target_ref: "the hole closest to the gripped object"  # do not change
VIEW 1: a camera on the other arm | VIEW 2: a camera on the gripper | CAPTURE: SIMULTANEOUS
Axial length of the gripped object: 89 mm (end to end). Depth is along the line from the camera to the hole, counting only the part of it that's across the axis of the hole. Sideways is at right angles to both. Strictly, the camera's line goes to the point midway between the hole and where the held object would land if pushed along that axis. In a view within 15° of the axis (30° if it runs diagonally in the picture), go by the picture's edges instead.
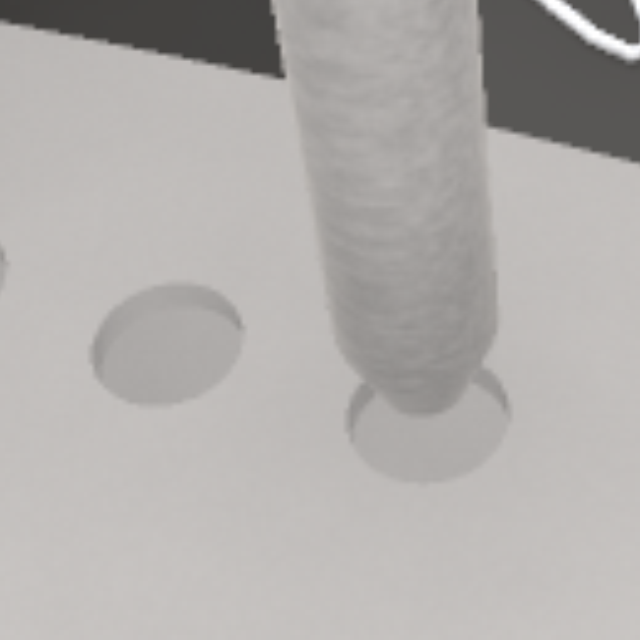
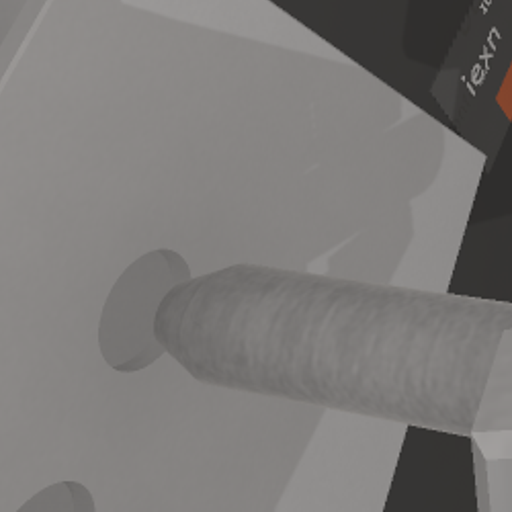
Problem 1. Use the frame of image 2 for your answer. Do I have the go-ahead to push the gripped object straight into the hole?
Yes. It's lined up and straight, so push it straight in.
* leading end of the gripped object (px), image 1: x=423, y=380
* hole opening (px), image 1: x=427, y=415
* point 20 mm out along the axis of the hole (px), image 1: x=406, y=243
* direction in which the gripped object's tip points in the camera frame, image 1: [-0.02, 0.48, 0.88]
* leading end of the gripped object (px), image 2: x=178, y=314
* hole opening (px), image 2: x=147, y=309
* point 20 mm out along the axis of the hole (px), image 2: x=291, y=333
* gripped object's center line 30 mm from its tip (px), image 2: x=406, y=353
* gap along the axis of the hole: 4.5 mm
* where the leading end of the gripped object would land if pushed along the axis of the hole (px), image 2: x=147, y=308
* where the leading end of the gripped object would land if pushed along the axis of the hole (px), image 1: x=428, y=415
